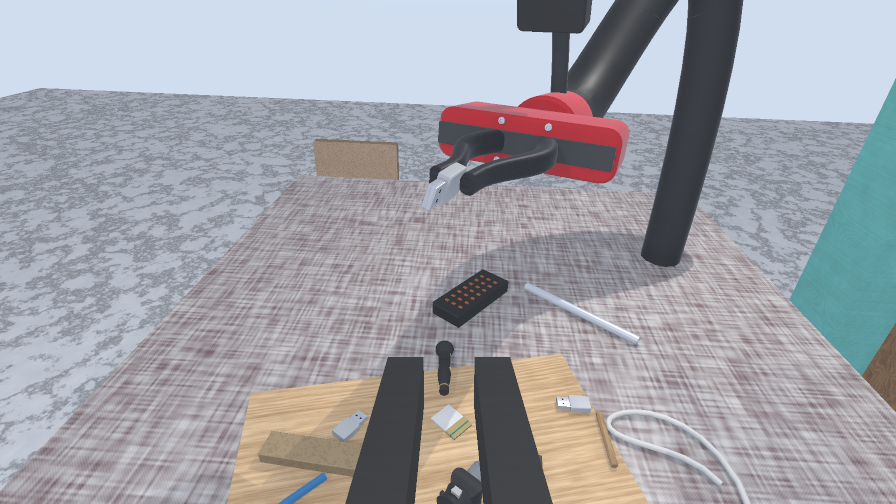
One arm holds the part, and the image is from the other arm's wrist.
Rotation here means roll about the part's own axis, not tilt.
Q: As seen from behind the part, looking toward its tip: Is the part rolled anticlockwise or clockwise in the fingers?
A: anticlockwise

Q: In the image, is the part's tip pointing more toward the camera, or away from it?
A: toward

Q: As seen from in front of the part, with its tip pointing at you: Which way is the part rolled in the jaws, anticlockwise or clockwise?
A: clockwise
